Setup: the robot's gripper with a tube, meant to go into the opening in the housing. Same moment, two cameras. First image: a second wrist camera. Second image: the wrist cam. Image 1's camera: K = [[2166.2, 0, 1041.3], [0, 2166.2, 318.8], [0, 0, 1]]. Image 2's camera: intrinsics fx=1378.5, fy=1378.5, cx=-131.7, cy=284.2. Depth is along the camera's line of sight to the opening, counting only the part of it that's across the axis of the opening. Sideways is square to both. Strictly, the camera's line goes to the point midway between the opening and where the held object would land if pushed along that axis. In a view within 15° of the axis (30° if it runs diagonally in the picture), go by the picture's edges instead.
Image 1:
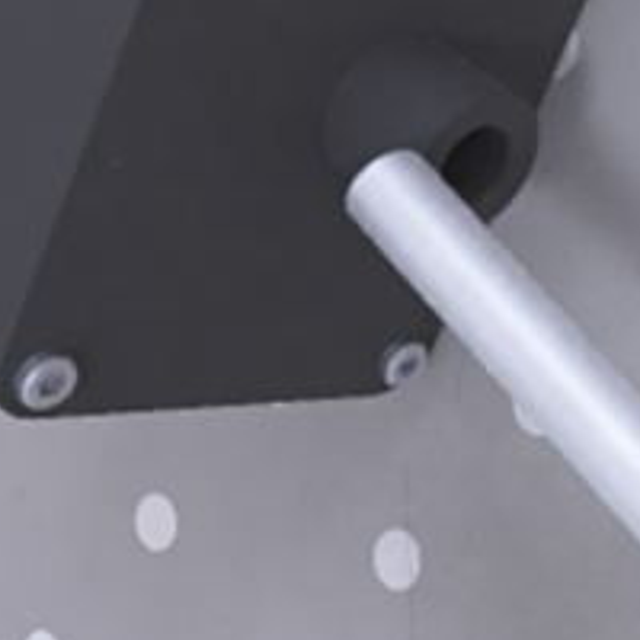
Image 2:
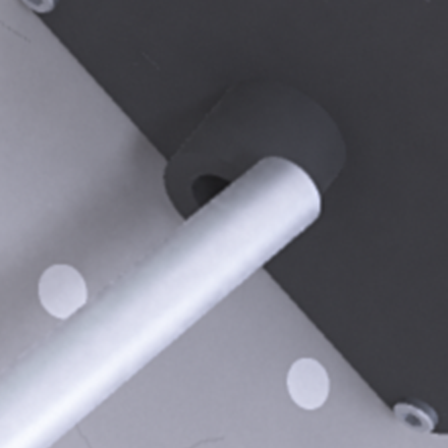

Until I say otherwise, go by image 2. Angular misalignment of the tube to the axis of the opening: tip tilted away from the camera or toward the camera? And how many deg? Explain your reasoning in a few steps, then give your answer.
If it were straight, the tube would be seen about 56° from end-on
It's seen about 52° from end-on
Its back end leans 56 - 52 = 4° toward the camera, so its tip points away from the camera
So: Away, 4°
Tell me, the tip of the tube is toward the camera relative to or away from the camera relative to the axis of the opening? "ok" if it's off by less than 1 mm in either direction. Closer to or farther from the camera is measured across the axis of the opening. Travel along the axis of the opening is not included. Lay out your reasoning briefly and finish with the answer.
Image 2: tip at (286, 191), opening at (223, 205)
Image 1: tip at (385, 185), opening at (477, 167)
Let g be the gap along the axis, d the offset away from image 2's camera, and s the offset to the right in image 2
s ≈ 4.6 mm
In image 2 it looks -5.4 mm out along the axis: 0.84 g + 0.54 d - 0.01 s = -5.4
In image 1 it looks 6.7 mm across the axis (down is positive): -0.68 d - 0.74 s = 6.7
Solving: g = 3.2 mm, d = -14.9 mm
So: Toward
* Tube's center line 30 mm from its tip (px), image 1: (569, 389)
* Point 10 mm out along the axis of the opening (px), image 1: (542, 214)
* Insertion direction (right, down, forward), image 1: [-0.77, -0.51, 0.38]
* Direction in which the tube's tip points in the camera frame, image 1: [-0.68, -0.66, 0.33]
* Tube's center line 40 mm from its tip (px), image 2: (36, 398)
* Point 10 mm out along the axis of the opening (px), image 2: (179, 261)
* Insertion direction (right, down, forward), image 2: [0.63, -0.69, 0.36]
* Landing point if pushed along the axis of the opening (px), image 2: (301, 172)
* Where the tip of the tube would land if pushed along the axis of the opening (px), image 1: (365, 170)
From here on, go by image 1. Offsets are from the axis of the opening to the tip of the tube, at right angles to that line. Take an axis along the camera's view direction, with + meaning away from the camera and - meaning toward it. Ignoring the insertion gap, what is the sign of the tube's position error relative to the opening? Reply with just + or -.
-
